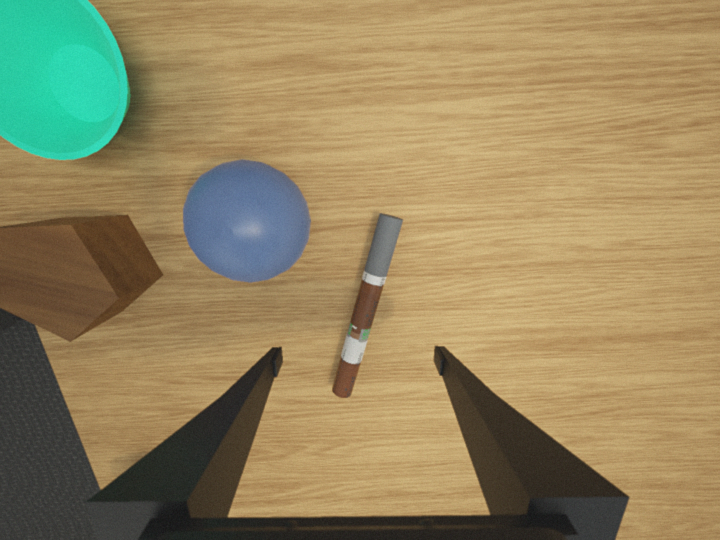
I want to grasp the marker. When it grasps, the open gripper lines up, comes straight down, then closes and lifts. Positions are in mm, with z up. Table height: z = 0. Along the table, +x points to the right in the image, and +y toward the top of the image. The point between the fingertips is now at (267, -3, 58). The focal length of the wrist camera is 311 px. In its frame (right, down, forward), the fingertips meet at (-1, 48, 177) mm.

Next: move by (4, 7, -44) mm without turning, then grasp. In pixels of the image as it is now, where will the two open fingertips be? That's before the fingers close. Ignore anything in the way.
(301, 310) and (424, 310)

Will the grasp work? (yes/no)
no
